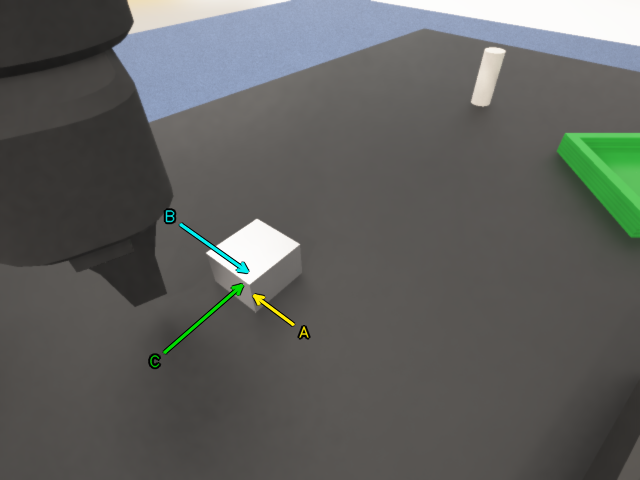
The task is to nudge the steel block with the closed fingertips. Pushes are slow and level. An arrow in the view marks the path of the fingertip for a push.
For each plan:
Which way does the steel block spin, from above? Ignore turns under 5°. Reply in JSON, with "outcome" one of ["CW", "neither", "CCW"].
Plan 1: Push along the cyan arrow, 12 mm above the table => {"outcome": "CCW"}
